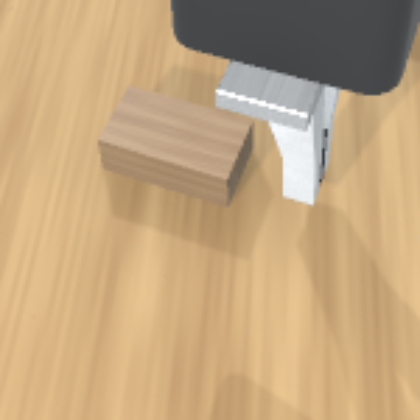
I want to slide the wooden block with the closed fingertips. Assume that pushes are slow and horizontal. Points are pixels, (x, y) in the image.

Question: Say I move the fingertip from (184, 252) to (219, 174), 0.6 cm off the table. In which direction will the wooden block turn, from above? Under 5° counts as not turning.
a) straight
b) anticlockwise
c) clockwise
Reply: b
